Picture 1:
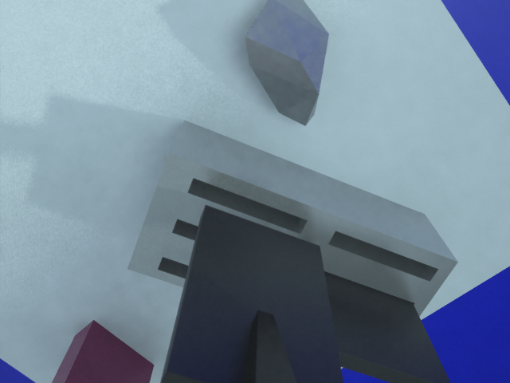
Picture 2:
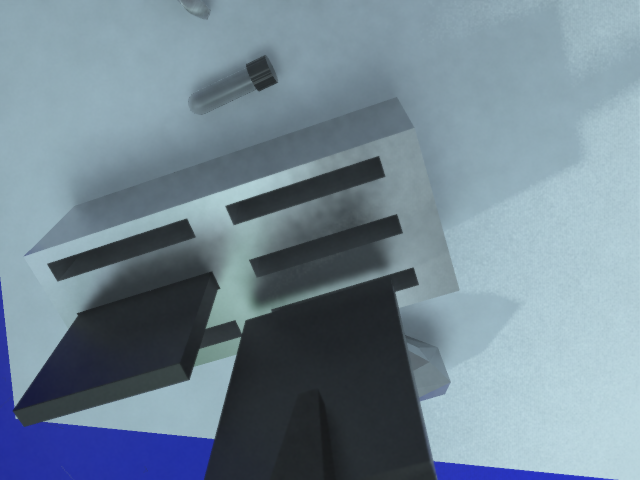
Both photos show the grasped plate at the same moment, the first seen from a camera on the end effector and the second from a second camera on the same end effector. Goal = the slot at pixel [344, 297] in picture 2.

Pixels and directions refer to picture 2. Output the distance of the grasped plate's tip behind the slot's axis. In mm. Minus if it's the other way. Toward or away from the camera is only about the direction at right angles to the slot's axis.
-2

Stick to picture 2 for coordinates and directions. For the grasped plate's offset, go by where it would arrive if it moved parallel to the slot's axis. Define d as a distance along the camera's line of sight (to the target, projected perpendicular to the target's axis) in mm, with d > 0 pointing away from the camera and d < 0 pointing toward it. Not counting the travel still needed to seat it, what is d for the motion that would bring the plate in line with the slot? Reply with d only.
2

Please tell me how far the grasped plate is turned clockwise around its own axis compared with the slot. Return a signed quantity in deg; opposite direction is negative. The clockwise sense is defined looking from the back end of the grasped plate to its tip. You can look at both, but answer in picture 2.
0

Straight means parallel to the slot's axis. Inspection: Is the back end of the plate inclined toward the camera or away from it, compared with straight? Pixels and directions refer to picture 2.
The back end is inclined 3° toward the camera.

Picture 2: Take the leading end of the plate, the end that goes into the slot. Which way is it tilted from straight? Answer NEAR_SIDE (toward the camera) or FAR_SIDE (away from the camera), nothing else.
FAR_SIDE

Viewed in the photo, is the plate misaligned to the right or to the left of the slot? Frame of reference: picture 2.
Left
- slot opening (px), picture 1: (248, 206)
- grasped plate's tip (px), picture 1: (261, 231)
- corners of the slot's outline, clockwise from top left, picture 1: (193, 177), (307, 220), (300, 234), (187, 192)
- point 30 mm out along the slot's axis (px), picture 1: (247, 240)
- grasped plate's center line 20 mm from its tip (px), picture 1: (260, 257)
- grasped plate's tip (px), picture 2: (319, 306)
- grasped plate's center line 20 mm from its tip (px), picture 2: (318, 335)
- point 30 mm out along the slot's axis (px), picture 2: (347, 343)
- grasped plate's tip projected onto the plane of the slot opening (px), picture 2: (319, 293)
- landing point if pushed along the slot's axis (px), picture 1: (260, 221)
